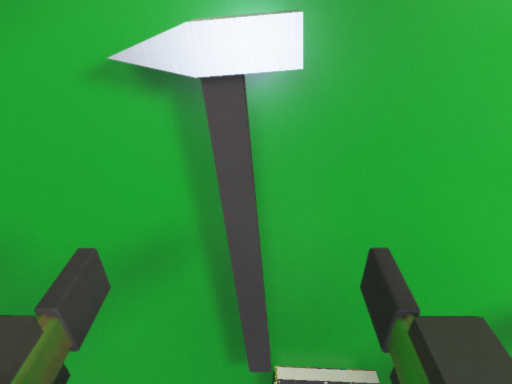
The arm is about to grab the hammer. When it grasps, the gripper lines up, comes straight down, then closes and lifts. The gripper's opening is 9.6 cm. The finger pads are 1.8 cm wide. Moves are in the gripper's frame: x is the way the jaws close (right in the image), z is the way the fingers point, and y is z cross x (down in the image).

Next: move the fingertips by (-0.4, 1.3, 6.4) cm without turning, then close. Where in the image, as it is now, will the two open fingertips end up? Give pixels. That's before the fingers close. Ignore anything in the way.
(152, 201) and (321, 200)

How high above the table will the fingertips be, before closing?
0.9 cm

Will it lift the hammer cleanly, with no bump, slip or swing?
Yes
